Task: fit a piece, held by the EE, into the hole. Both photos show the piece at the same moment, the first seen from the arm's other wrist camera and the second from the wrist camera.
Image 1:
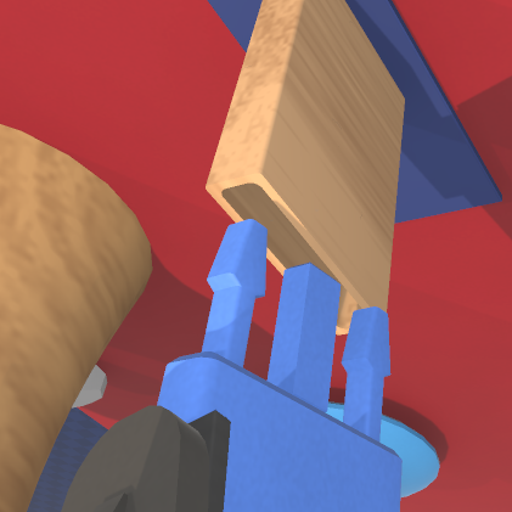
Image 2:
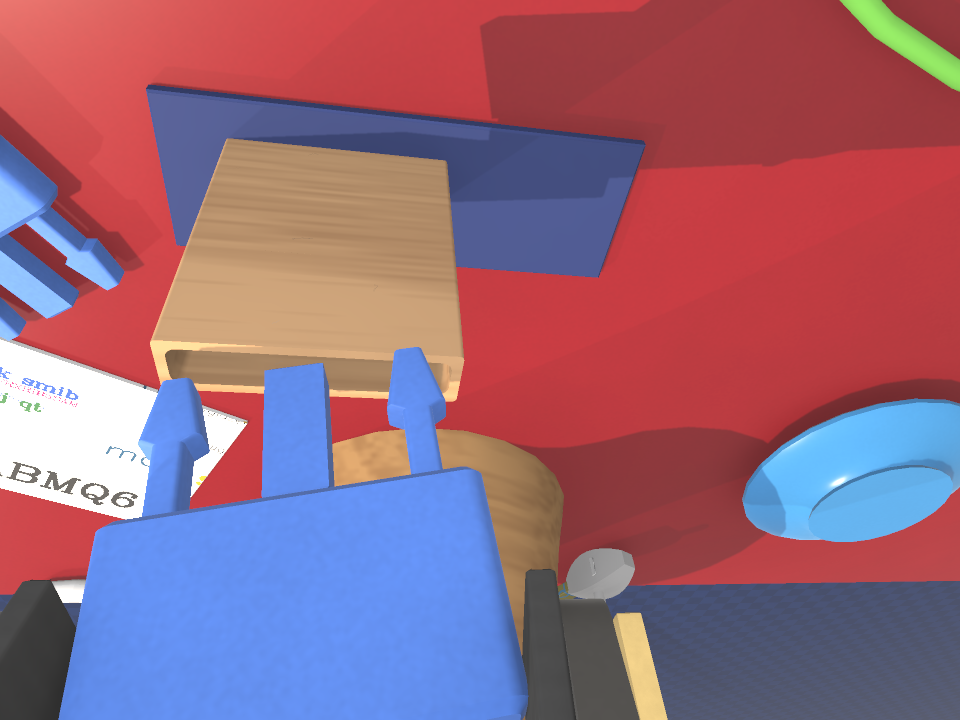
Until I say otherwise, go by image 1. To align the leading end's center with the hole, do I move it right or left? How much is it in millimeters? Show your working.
Leading end at (313, 273), hole at (302, 262)
Gap along the axis ≈ 3.2 mm
Pushed straight in, it lands at (316, 252)
Its miss has a component of 12.8 px right
Scale that way ≈ 7.79 px/mm
Offset = 12.8 / 7.79 = 1.6 mm
Answer: 1.6 mm left
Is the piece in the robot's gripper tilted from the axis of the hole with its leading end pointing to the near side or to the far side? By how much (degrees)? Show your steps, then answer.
Leading end at (313, 273)
20 mm back along its center line: (291, 442)
If it were straight, that would be at (286, 433)
The difference has a component of 9.3 px to the far side
At about 3.89 px/mm, that's 9.3 / 3.89 = 2.4 mm
Its back end leans asin(2.4 / 20) = 7° that way, so its leading end points to the near side
Answer: 7° to the near side
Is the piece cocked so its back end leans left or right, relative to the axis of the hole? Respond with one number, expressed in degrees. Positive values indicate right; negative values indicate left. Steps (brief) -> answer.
Leading end at (313, 273)
20 mm back along its center line: (291, 442)
If it were straight, that would be at (286, 433)
The difference has a component of 6.0 px right
At about 9.29 px/mm, that's 6.0 / 9.29 = 0.6 mm
Its back end leans asin(0.6 / 20) = 2° that way, so its leading end points left
Answer: 2
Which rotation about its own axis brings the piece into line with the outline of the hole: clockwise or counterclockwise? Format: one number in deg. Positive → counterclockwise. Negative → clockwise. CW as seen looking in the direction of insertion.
-9
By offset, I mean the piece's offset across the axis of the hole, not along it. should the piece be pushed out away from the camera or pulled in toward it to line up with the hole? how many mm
pushed out away from the camera, 2.8 mm
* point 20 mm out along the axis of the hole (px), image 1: (275, 412)
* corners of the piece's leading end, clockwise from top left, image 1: (225, 226), (252, 218), (389, 315), (364, 320)
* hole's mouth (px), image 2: (313, 373)
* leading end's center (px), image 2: (297, 375)
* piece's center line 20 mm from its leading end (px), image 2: (300, 540)
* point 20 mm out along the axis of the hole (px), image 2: (294, 523)
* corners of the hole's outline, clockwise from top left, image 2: (163, 348), (453, 363), (447, 394), (171, 382)
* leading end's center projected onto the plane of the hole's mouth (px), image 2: (300, 354)
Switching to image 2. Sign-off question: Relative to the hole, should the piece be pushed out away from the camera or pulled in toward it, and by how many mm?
Out away from the camera, 2.8 mm
